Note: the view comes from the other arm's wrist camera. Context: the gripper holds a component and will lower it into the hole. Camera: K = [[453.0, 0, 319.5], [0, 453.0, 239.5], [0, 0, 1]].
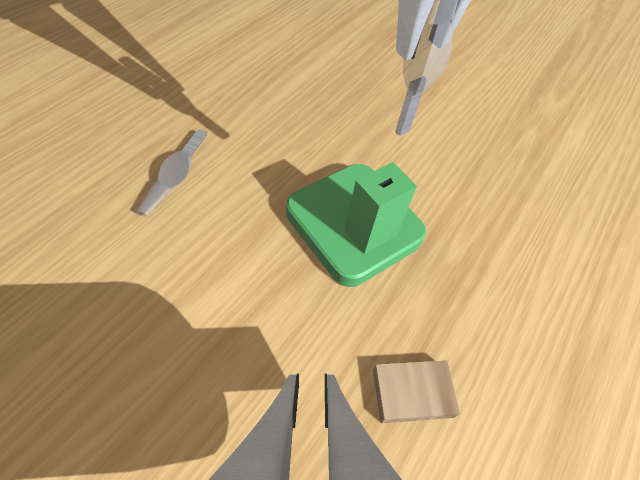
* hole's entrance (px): [386, 183]
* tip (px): [402, 132]
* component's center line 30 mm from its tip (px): [433, 36]
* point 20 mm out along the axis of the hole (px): [400, 138]
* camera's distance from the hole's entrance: 15.1 cm
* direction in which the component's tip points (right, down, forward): [-0.09, 0.55, 0.83]
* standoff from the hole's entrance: 22 mm
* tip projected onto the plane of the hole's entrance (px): [386, 183]
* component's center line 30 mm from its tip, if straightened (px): [433, 36]

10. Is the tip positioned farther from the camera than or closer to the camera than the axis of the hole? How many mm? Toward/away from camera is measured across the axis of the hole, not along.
0 mm

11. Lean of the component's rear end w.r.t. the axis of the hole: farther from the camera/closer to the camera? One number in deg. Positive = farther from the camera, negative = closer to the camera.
0.0

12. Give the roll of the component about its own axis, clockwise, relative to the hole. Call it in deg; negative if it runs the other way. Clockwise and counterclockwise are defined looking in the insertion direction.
0.0
